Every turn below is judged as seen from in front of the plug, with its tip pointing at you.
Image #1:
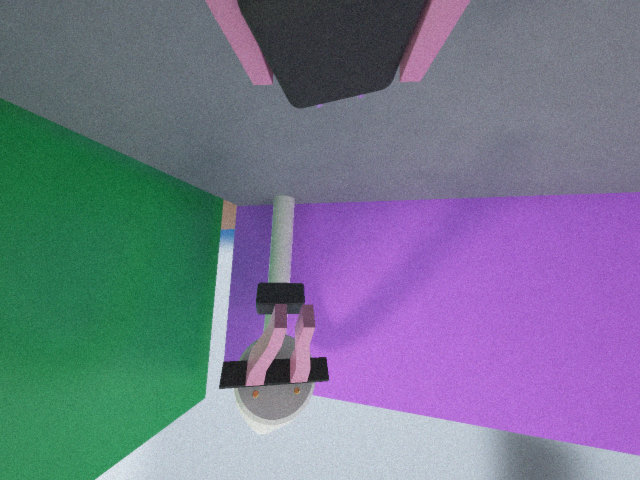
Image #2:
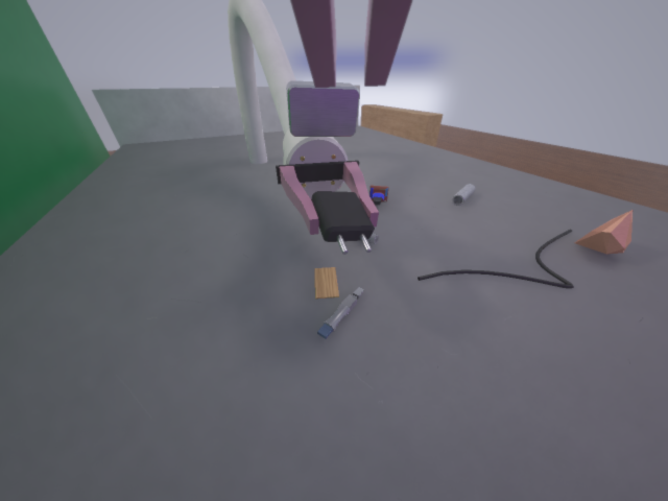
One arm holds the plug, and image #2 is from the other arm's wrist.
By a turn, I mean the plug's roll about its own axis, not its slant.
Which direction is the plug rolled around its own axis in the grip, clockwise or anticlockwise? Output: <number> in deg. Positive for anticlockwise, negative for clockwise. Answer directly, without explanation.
-10
